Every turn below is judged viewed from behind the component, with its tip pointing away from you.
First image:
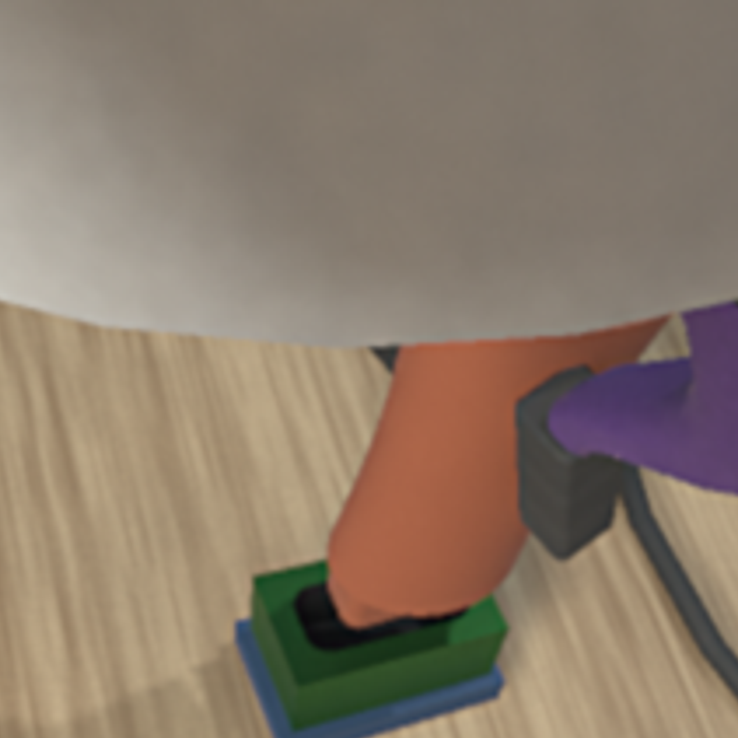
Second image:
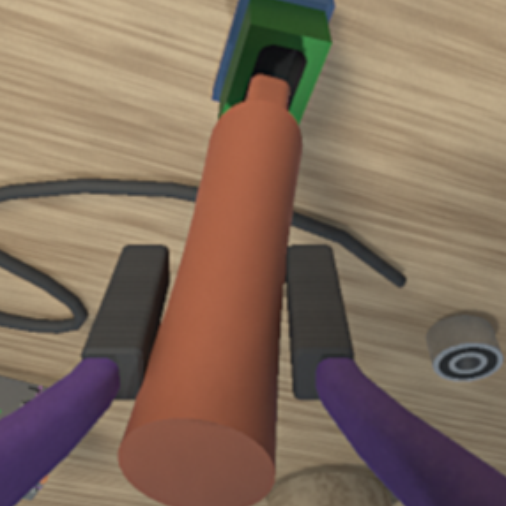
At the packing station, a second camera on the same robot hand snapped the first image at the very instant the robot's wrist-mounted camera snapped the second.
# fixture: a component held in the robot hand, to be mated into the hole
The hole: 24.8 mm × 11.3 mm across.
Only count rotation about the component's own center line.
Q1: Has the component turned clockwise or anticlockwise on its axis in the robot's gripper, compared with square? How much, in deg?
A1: clockwise, 13°
